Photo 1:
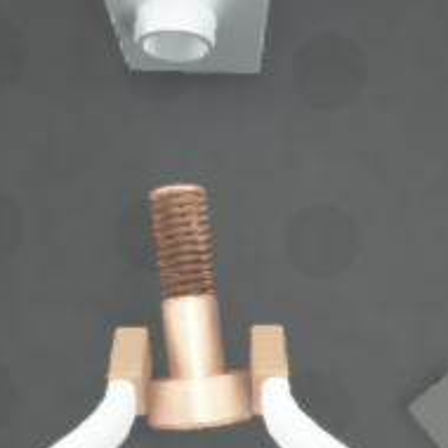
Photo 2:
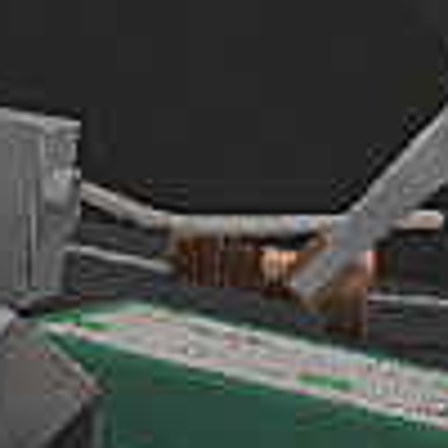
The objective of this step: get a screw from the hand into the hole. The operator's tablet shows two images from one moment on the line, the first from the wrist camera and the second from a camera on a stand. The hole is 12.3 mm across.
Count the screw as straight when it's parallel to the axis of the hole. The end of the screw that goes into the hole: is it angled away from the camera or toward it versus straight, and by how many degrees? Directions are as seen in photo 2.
Toward the camera, 7°
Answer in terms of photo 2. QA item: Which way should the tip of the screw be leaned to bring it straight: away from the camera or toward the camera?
The tip should be leaned 7° away from the camera.
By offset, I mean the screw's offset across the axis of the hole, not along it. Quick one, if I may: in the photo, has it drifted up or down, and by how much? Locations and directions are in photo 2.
Down, 8.2 mm
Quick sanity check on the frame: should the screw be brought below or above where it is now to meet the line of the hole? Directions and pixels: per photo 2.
Above
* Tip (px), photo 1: (177, 191)
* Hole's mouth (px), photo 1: (175, 47)
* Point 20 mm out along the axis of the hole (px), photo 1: (173, 152)
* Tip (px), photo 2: (170, 255)
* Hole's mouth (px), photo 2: (73, 201)
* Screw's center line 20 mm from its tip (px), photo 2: (252, 269)
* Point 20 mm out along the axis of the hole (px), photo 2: (151, 216)
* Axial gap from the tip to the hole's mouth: 25.7 mm
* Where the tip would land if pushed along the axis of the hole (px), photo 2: (70, 235)
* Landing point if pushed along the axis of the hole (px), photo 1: (179, 65)
